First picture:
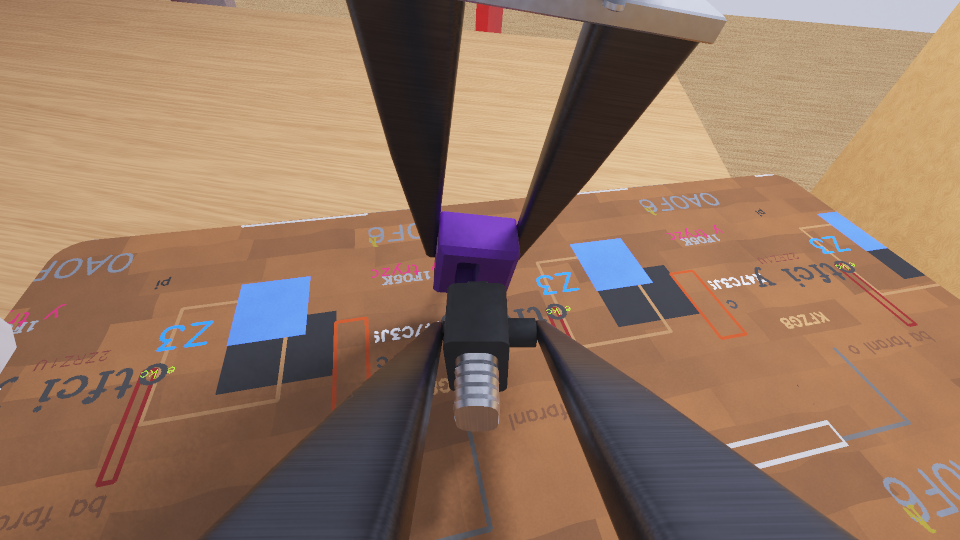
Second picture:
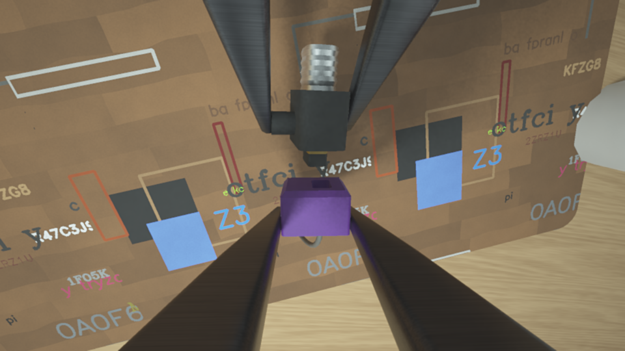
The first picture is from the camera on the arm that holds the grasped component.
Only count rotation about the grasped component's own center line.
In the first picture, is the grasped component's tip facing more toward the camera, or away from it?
Away
